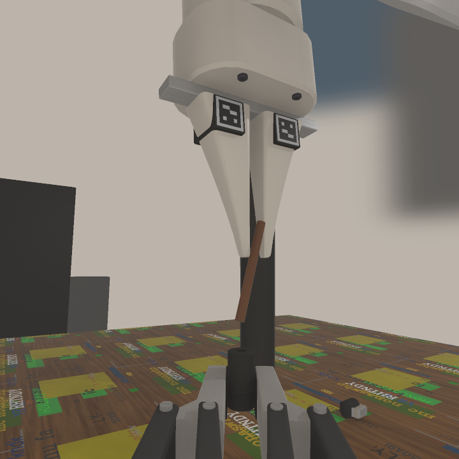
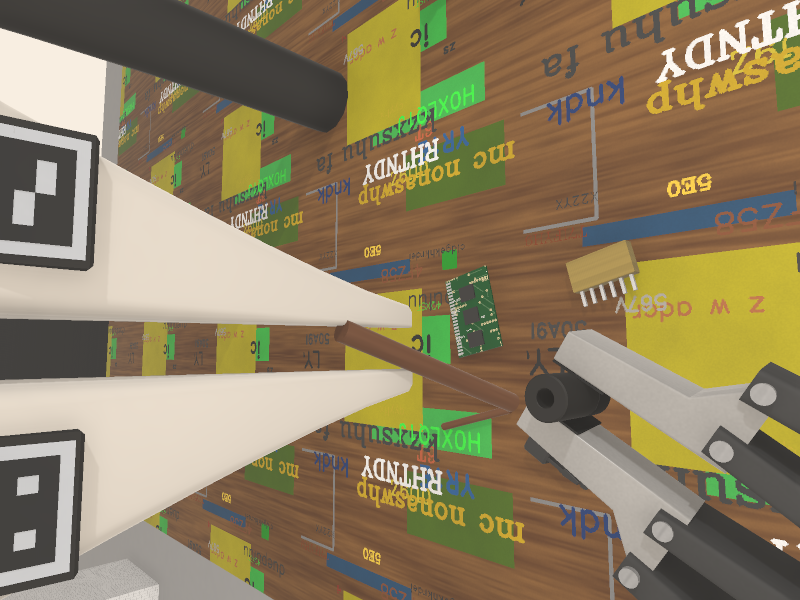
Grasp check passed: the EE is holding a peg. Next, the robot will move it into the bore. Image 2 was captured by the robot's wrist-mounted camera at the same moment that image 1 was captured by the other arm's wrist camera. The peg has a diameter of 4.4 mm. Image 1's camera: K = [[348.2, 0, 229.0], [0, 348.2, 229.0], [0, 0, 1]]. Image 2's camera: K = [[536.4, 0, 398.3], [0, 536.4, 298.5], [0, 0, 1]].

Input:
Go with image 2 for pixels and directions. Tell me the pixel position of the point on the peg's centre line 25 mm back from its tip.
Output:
(437, 371)
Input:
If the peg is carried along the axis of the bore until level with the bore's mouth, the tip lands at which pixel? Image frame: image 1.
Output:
(239, 349)
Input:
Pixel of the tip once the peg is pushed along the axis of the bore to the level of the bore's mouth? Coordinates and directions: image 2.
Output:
(540, 399)
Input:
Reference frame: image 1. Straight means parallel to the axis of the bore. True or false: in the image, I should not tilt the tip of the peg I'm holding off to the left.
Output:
True
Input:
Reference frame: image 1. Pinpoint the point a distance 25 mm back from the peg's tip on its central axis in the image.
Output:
(250, 269)
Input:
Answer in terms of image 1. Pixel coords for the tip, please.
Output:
(239, 321)
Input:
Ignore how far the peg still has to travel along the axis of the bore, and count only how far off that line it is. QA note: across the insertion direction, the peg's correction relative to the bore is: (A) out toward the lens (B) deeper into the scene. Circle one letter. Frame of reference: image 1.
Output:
A
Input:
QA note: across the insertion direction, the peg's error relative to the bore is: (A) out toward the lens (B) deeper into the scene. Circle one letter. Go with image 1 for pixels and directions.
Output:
B
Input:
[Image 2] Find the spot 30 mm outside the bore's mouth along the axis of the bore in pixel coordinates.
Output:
(469, 407)
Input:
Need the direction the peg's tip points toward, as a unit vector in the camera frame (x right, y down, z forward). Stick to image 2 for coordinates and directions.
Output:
[0.74, 0.37, 0.56]
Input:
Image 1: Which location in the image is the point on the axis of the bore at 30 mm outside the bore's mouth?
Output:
(241, 283)
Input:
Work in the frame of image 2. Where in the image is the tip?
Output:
(511, 402)
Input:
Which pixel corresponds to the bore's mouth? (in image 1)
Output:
(241, 350)
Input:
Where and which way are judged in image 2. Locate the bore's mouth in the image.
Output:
(544, 398)
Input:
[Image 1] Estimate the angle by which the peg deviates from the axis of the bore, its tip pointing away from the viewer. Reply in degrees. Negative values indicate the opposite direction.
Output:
-15
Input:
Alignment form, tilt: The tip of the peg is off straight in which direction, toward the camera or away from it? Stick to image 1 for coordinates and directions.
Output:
The tip is off straight by 15° toward the camera.
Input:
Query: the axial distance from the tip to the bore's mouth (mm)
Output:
12.7
